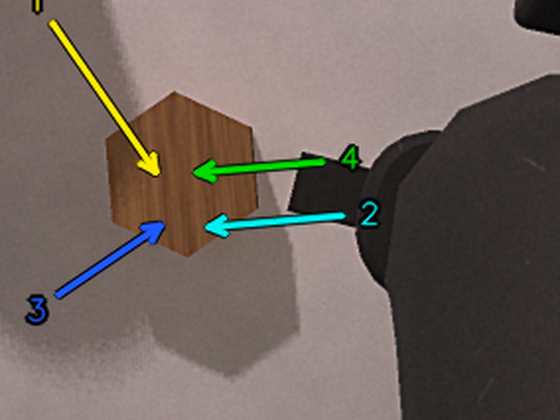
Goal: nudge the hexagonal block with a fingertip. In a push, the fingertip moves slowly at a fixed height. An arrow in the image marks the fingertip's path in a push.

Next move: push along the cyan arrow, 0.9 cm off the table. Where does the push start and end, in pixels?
From [342, 215] to [208, 227]

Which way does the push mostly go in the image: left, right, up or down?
left

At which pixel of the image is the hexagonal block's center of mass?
[183, 173]

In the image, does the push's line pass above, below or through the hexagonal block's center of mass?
Below it

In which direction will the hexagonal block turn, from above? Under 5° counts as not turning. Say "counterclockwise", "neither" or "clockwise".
clockwise
